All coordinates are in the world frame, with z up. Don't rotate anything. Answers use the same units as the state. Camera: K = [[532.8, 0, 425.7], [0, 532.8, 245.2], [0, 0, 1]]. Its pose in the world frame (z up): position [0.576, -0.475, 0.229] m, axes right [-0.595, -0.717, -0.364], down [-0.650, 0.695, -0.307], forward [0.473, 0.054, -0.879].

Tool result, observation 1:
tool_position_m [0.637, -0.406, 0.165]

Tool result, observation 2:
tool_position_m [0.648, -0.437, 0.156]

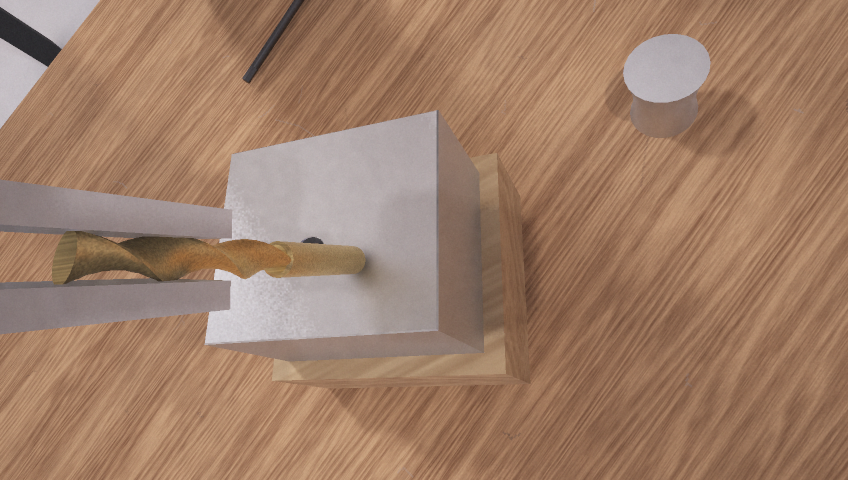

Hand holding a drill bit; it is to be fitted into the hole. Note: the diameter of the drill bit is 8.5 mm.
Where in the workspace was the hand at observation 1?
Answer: [0.637, -0.406, 0.165]

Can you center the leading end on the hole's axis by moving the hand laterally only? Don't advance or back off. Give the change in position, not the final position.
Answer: [0.014, 0.010, 0.000]
